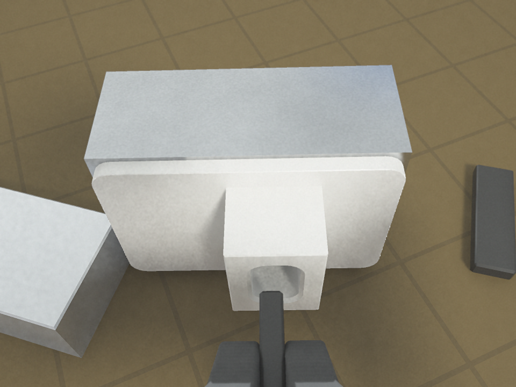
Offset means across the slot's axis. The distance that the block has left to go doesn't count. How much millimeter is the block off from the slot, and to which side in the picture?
1 mm to the left
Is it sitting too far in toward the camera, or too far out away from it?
Too far in toward the camera
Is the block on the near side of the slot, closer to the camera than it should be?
Yes
